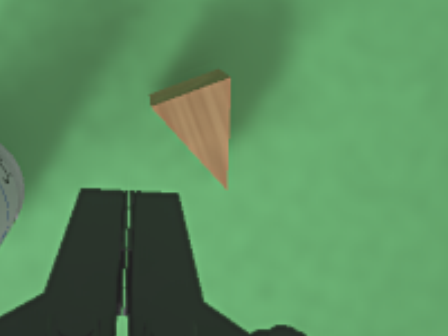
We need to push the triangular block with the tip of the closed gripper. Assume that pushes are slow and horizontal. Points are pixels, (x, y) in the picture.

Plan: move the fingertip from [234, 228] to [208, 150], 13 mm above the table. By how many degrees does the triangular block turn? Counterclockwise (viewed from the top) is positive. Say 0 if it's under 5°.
0
